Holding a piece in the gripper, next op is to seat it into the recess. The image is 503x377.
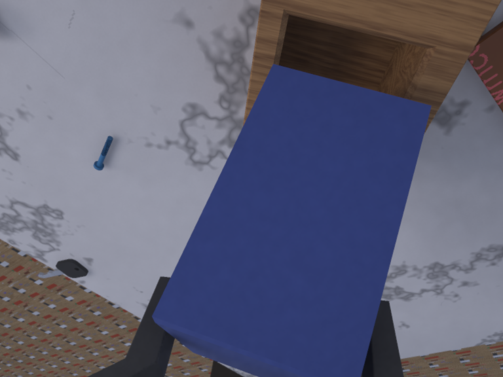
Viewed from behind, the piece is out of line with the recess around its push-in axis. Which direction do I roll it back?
Clockwise
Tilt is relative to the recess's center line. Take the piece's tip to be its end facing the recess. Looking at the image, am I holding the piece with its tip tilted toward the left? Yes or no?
No
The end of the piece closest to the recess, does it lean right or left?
It leans right.
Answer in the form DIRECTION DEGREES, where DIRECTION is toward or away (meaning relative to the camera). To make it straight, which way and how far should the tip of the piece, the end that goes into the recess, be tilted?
away 13.2
